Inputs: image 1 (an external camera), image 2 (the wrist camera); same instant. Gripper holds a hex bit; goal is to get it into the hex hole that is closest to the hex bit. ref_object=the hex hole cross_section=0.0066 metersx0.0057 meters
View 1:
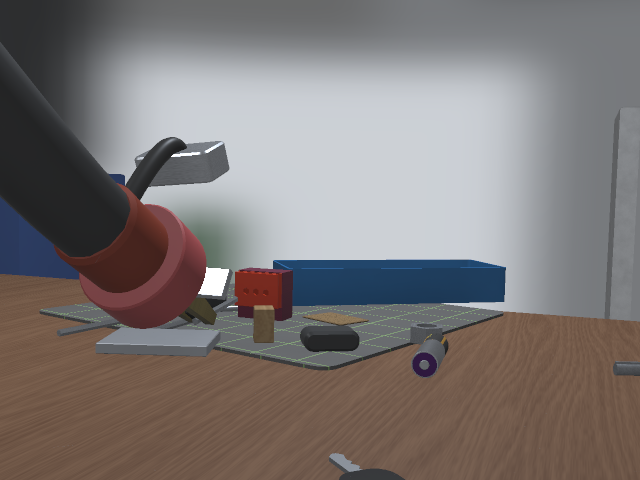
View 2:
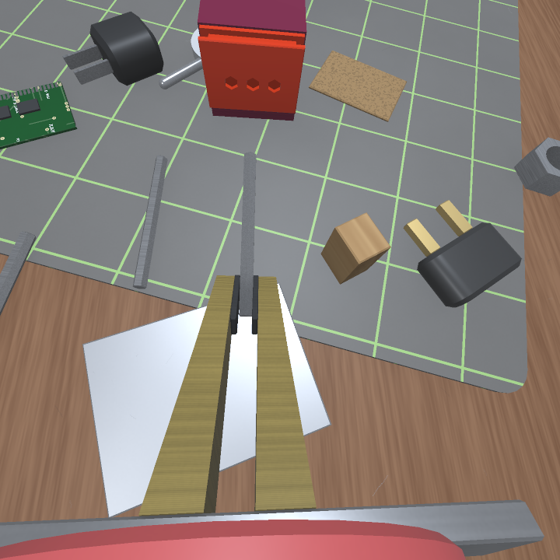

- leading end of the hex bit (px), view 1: (235, 299)
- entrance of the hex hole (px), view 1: (255, 291)
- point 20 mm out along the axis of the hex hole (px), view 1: (246, 294)
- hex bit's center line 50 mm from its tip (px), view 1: (207, 314)
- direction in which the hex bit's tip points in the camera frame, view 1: [0.36, -0.19, 0.91]
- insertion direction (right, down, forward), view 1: [0.36, -0.06, 0.93]
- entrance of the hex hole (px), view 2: (252, 84)
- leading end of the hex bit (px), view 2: (250, 155)
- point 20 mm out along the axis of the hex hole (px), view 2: (251, 117)
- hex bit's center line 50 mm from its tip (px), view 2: (247, 267)
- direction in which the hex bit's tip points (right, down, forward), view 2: [0.01, -0.98, 0.19]
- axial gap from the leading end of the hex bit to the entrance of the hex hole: 40.1 mm
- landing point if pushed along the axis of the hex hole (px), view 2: (252, 87)
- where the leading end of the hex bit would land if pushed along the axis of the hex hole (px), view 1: (255, 293)
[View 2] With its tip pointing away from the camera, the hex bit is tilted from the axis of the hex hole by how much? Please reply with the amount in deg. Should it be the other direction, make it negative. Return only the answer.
-7
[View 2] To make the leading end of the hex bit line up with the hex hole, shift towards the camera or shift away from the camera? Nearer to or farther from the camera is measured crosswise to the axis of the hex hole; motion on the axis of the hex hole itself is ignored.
towards
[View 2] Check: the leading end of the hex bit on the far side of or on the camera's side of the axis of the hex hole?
far side
